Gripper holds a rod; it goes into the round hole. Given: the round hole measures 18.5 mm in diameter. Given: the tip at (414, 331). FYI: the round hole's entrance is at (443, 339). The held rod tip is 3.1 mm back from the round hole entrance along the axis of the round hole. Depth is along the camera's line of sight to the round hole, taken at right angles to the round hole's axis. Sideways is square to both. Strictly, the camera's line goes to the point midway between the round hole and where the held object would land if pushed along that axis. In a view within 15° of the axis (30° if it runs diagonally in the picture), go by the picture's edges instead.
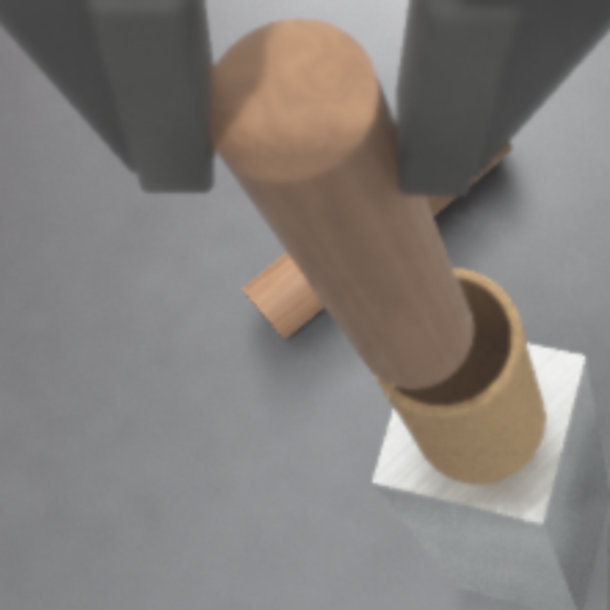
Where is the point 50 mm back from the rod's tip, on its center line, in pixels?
(337, 187)

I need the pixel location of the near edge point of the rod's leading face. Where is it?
(438, 382)

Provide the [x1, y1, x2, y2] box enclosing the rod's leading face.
[357, 276, 472, 388]

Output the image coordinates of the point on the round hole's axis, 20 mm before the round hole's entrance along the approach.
(419, 284)

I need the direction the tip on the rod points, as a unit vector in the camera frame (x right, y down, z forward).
[0.16, 0.33, 0.93]

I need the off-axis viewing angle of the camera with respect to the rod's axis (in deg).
19.0°

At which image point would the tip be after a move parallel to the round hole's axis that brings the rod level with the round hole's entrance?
(418, 339)

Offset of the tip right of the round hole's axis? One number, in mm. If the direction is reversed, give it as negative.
-3

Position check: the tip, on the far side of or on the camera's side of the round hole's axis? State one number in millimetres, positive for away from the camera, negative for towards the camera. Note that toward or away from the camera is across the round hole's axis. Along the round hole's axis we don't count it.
+2

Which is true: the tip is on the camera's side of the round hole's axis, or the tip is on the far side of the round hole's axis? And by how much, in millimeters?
Far side, 2 mm

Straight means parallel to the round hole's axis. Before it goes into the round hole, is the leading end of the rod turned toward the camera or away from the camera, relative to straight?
away

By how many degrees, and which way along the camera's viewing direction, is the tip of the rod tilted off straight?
3.2° away from the camera

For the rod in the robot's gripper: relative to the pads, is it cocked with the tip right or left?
Right
